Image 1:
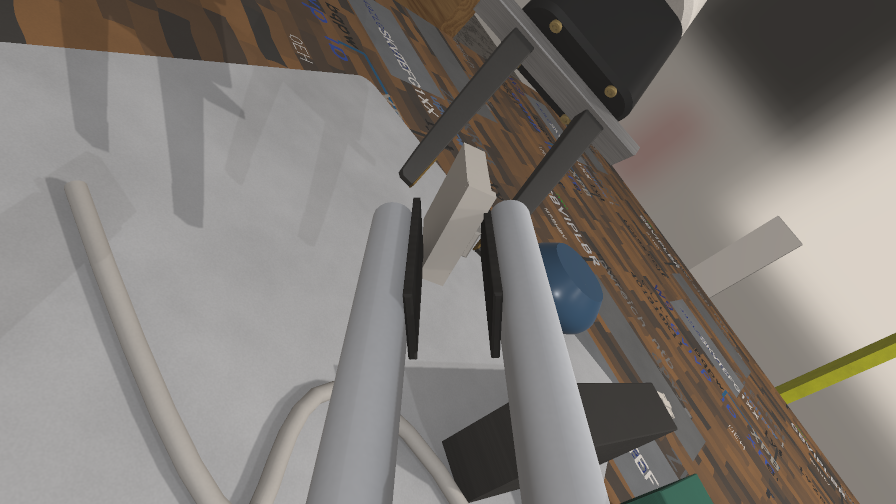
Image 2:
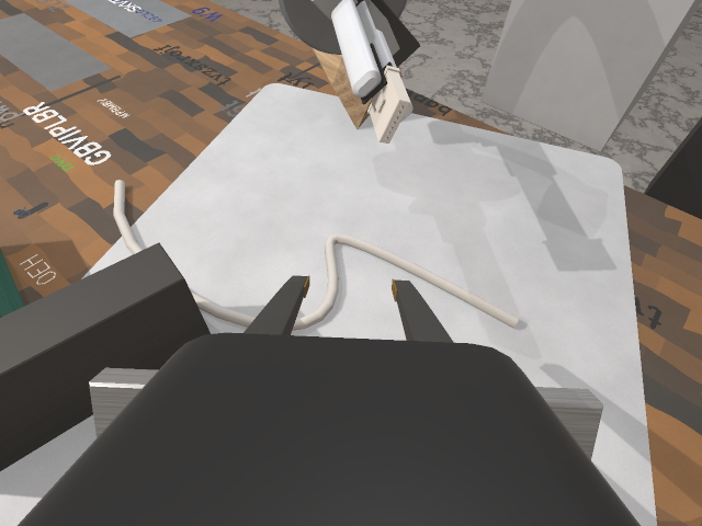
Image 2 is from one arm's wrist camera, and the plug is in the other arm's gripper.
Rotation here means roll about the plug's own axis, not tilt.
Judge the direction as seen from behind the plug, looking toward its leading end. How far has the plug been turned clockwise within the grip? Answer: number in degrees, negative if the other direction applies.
27
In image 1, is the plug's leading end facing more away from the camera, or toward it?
Away
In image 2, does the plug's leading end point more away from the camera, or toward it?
Toward
